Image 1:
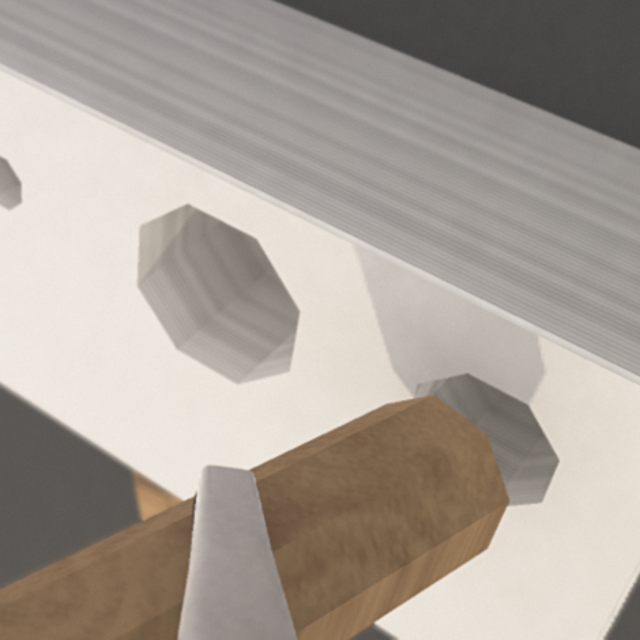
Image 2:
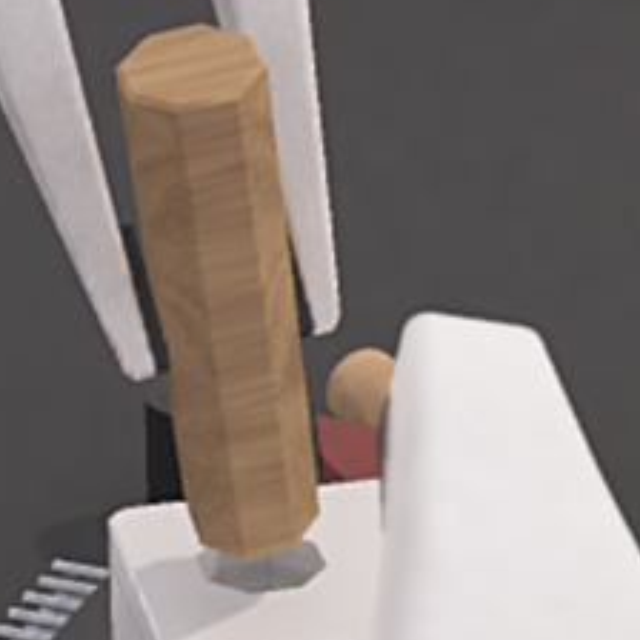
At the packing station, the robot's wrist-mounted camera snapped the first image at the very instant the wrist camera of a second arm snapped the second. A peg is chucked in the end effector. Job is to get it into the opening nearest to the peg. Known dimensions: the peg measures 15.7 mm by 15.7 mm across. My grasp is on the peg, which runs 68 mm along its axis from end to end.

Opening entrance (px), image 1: (479, 442)
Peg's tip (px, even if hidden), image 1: (440, 472)
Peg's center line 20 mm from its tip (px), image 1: (298, 551)
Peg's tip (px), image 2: (254, 516)
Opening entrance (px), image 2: (261, 561)
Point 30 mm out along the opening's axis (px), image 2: (260, 346)
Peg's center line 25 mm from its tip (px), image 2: (232, 364)
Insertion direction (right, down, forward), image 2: [0.00, 0.89, 0.45]
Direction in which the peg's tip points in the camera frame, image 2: [0.10, 0.74, 0.67]
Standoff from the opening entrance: 7.1 mm
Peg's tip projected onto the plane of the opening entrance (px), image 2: (254, 565)
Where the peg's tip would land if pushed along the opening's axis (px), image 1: (473, 431)

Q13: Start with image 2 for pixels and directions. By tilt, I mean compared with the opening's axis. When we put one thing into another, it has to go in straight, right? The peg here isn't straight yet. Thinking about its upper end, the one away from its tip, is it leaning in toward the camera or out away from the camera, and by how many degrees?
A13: In toward the camera, 15 degrees.

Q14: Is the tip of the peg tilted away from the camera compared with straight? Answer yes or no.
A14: yes

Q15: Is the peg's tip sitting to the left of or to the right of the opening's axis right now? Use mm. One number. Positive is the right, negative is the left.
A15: -0.9

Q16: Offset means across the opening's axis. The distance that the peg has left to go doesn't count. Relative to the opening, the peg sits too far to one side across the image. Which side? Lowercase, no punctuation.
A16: left

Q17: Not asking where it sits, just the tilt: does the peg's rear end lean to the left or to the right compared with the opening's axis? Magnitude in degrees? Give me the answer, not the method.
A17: 6 degrees left

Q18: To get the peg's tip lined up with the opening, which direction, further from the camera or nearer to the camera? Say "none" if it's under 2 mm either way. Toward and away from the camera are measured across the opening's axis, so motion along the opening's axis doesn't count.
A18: none

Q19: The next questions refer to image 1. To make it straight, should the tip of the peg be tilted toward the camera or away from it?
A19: The tip should be tilted 6° toward the camera.
